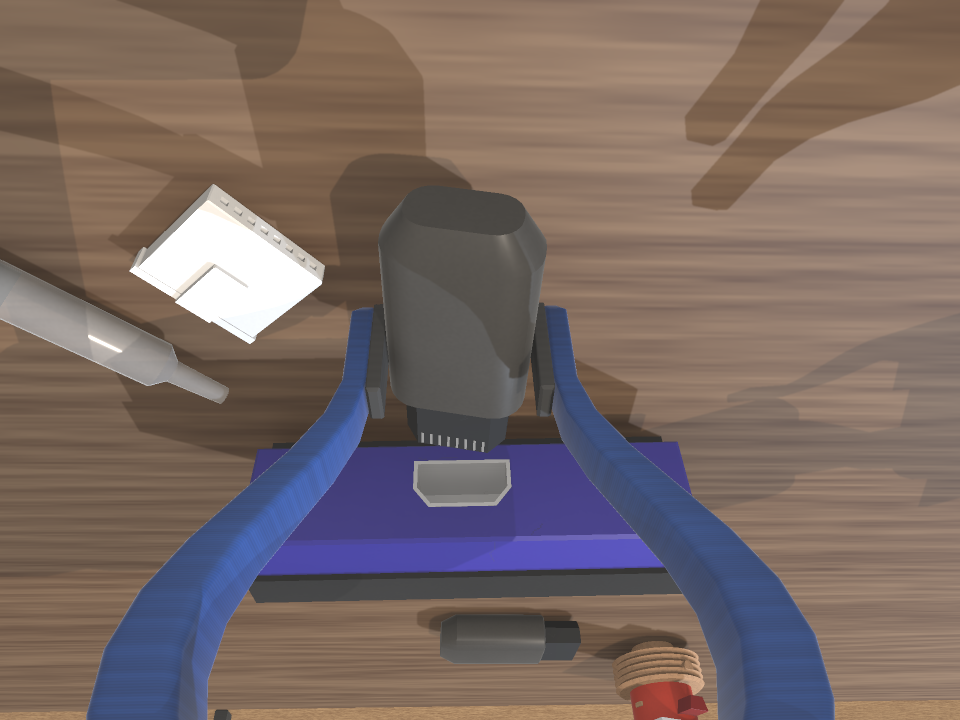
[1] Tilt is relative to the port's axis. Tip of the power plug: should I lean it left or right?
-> Right.
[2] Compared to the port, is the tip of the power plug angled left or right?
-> Left.
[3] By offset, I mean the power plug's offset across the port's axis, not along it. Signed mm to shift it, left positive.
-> -0.9 mm
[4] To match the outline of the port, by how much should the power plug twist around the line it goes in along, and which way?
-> Anticlockwise, 10.3°.
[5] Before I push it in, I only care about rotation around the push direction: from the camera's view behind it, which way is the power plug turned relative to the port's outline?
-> Clockwise
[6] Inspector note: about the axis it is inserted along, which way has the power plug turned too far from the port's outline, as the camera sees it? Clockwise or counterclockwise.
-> clockwise
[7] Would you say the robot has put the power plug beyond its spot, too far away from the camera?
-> No
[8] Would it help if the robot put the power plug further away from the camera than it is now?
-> Yes
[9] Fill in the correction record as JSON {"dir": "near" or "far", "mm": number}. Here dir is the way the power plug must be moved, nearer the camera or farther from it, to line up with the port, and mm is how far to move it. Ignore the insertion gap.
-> {"dir": "far", "mm": 1.8}
